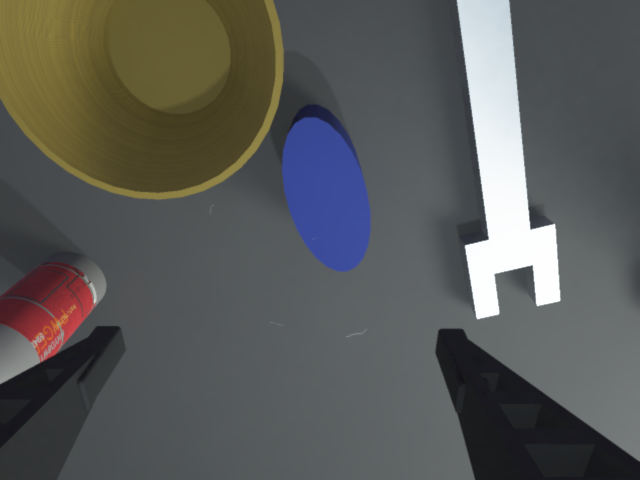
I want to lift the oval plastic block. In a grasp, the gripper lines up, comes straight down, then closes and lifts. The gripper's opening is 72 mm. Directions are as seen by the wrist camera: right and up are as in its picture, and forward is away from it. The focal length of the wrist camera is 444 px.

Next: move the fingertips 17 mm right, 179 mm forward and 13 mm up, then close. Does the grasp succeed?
No.

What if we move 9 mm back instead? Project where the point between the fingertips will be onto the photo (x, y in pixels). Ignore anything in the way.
[275, 349]

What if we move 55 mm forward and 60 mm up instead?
[293, 135]

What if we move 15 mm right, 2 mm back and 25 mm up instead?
[343, 228]
